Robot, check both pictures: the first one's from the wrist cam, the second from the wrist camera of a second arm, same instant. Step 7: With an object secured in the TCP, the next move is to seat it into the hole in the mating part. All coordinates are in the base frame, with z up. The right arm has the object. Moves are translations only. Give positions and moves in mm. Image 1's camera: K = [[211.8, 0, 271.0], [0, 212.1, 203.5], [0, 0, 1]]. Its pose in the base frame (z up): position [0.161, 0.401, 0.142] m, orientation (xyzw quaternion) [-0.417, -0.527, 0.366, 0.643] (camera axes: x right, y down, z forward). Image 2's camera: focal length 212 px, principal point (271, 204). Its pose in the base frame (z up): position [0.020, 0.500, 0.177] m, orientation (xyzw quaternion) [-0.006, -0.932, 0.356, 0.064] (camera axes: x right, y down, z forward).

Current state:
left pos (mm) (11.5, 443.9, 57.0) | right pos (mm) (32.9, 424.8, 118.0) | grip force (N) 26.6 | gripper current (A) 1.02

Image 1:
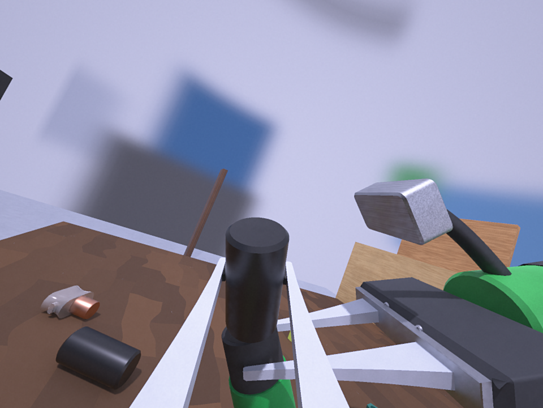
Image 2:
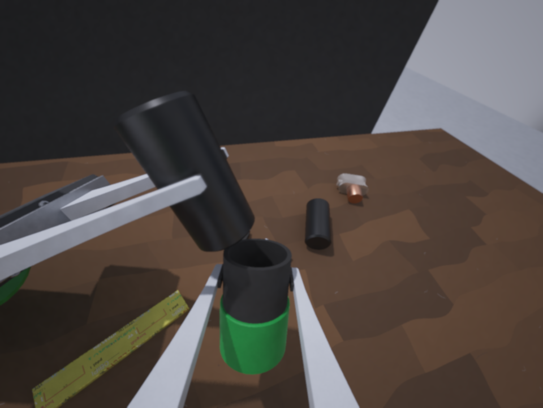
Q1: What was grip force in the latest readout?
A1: 26.6 N
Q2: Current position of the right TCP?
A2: (32.9, 424.8, 118.0)
